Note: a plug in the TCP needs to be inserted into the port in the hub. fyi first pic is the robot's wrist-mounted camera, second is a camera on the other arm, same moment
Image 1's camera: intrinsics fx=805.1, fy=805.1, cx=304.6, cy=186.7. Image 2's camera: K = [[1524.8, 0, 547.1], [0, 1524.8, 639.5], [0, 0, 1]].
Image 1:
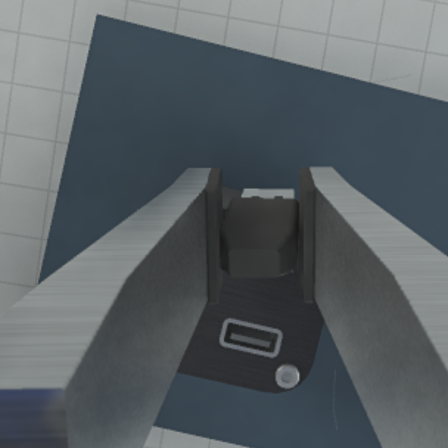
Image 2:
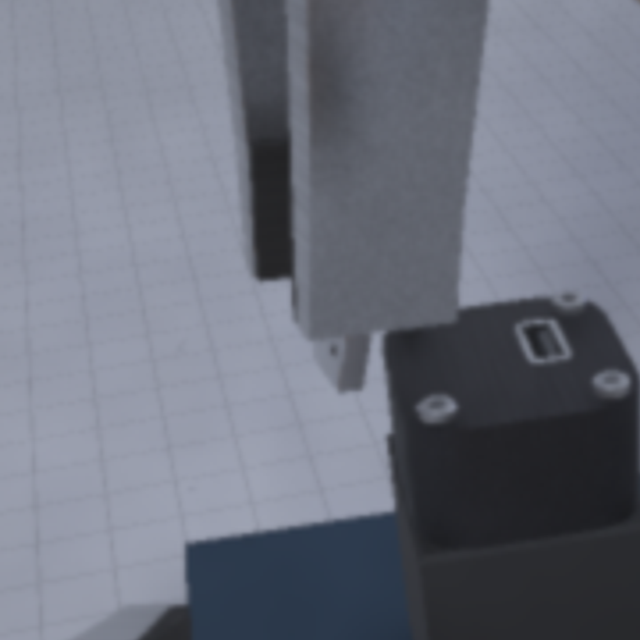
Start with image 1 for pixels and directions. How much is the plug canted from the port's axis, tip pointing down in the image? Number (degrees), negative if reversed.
-15

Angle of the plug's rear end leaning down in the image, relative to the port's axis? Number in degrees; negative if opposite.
15

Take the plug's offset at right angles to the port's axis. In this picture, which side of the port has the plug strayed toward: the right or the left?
It has strayed toward the right.

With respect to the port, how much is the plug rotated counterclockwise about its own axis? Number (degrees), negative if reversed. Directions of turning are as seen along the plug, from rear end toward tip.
14

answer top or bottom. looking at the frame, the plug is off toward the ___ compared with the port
top

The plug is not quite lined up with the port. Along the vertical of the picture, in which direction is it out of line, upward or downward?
Upward

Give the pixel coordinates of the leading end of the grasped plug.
[269, 197]

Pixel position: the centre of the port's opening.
[251, 337]

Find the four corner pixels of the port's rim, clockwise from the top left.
[228, 322], [278, 333], [273, 353], [223, 342]

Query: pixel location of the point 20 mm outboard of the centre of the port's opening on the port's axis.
[247, 364]

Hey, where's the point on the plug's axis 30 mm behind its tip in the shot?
[256, 252]

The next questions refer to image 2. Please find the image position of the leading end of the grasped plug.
[336, 374]

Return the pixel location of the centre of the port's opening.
[542, 340]

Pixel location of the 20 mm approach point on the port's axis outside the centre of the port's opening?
[536, 224]

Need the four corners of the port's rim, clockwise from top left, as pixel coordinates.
[519, 326], [549, 322], [565, 355], [535, 360]

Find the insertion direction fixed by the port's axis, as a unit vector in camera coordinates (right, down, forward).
[0.04, 0.79, 0.62]

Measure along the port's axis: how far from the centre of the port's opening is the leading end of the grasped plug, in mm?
1.1 mm

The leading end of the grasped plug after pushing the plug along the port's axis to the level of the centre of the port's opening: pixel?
[337, 380]

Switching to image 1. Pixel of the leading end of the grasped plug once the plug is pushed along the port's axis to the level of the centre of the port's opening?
[269, 197]
